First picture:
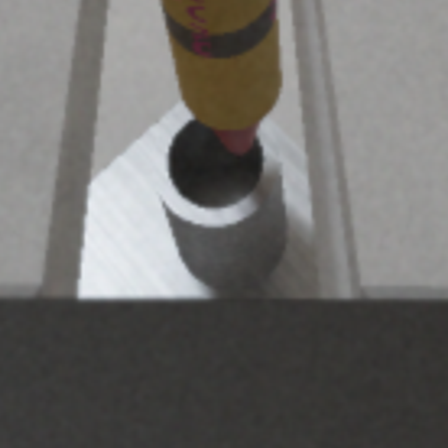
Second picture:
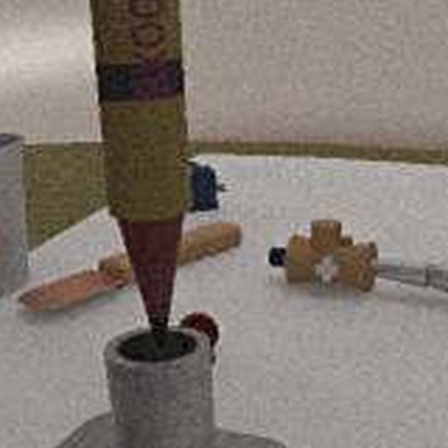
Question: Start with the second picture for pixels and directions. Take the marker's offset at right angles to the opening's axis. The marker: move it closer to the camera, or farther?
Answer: Farther

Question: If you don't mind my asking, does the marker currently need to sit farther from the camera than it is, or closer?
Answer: farther
